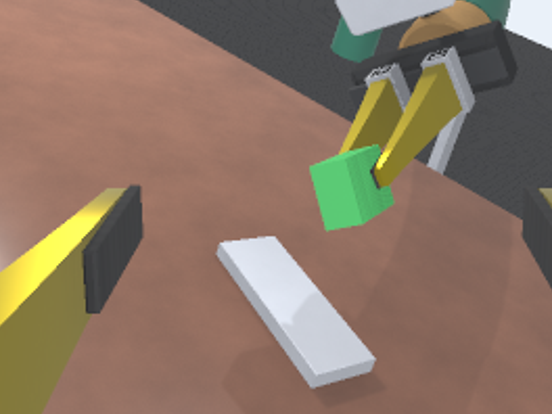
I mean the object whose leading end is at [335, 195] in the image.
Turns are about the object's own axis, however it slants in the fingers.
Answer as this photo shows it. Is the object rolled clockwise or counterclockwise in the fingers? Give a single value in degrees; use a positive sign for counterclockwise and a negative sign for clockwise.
0
